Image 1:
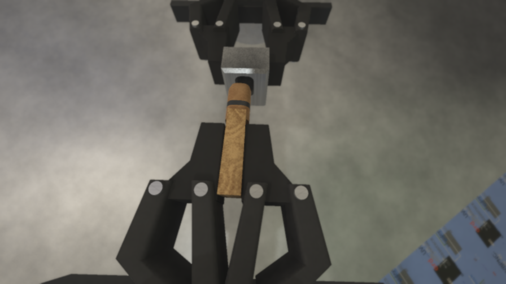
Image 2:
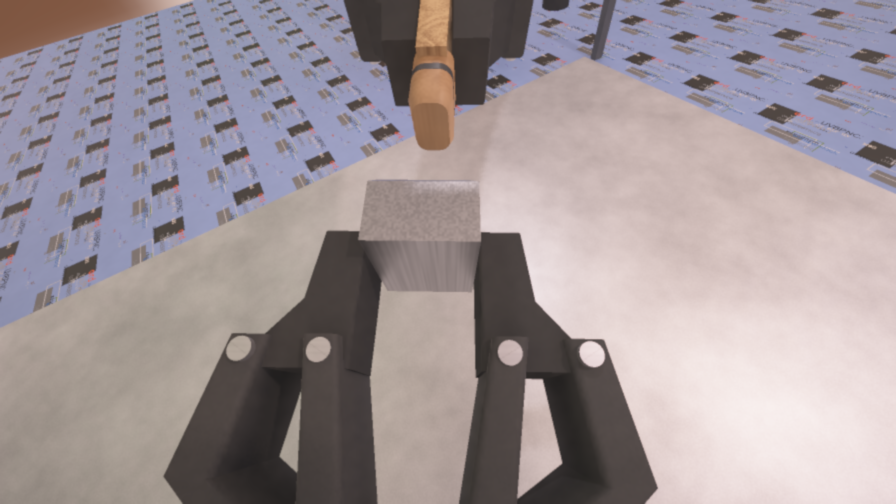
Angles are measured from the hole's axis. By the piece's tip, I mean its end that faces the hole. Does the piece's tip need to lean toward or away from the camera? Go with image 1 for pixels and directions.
It needs to lean away from the camera.

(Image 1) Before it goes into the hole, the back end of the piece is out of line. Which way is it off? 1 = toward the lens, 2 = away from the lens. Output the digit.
2

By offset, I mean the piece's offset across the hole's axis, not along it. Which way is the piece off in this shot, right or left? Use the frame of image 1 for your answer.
It's off to the left.

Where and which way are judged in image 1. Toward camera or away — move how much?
13.0 mm away from the camera.

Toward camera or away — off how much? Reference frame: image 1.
13.0 mm toward the camera.

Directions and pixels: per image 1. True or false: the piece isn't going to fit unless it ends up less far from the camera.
False

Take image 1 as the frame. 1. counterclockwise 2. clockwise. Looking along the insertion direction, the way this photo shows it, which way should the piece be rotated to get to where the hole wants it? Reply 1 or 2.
1

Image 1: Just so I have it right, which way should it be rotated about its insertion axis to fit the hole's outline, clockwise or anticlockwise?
Anticlockwise

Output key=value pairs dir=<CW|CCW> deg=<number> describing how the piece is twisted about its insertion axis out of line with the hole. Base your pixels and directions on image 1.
dir=CW deg=3
